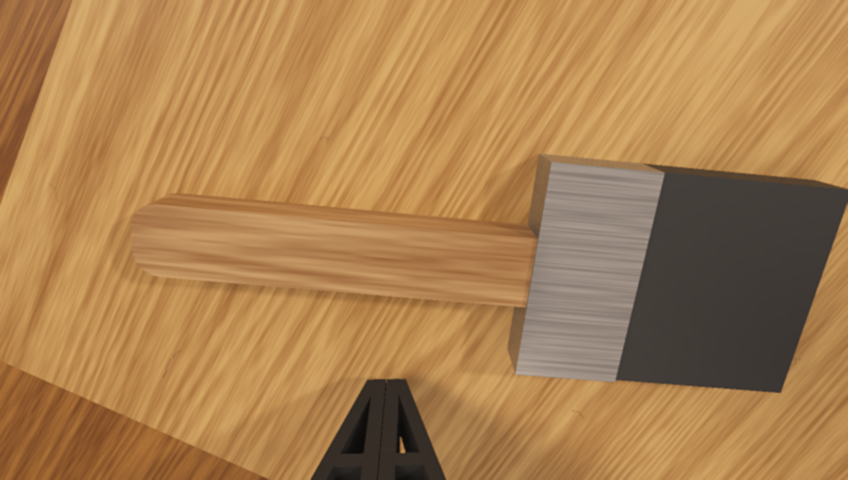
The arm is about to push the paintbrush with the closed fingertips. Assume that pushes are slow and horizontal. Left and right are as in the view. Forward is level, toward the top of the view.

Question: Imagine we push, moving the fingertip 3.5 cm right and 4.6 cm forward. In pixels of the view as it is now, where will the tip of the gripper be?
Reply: (524, 237)

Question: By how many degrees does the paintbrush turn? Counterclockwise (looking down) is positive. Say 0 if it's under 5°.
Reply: -16

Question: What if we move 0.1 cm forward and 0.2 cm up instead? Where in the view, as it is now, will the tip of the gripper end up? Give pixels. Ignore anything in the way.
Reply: (387, 400)
